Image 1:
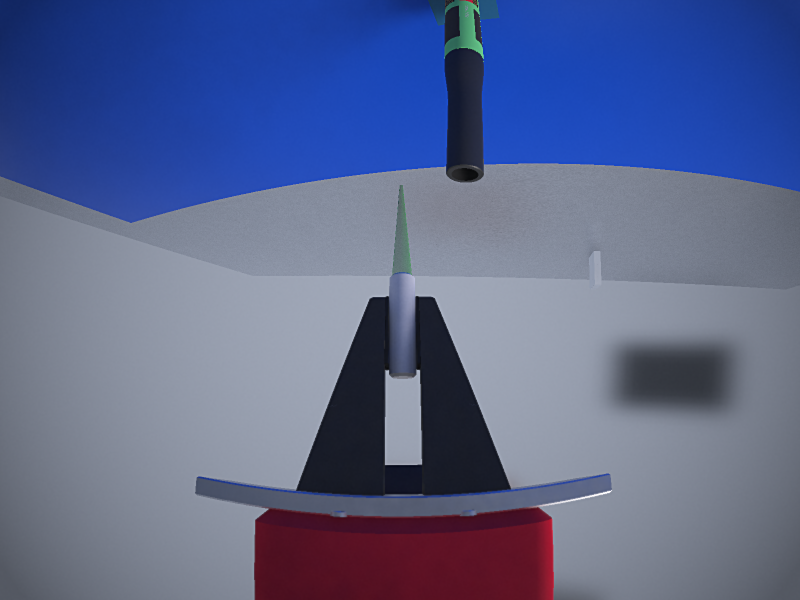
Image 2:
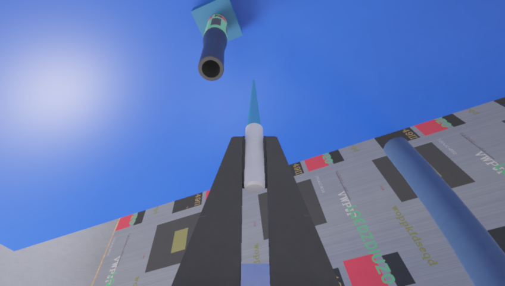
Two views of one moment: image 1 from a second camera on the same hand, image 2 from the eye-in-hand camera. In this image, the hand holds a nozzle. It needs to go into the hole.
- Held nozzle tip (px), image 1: [401, 185]
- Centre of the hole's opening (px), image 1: [464, 174]
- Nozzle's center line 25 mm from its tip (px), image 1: [401, 236]
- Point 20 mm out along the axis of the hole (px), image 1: [464, 215]
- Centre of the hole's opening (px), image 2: [210, 69]
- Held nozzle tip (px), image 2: [253, 80]
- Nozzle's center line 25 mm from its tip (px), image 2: [254, 106]
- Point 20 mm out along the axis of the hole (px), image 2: [209, 81]
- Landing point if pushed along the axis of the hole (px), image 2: [252, 74]
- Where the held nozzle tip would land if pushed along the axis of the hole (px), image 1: [403, 163]
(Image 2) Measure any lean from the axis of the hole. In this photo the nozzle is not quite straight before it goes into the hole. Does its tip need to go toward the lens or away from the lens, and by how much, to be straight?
Away from the lens, 13°
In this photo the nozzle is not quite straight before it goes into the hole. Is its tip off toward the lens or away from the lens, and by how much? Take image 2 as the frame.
Toward the lens, 13°
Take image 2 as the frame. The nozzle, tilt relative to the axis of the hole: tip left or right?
Right
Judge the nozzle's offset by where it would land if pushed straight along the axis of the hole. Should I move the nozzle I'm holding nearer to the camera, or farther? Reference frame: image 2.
I should move it nearer.
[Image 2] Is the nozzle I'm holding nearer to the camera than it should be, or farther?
It's farther than it should be.
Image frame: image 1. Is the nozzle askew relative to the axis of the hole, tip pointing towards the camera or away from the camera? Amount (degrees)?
13 degrees away
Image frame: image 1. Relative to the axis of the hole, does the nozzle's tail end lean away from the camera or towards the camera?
Towards
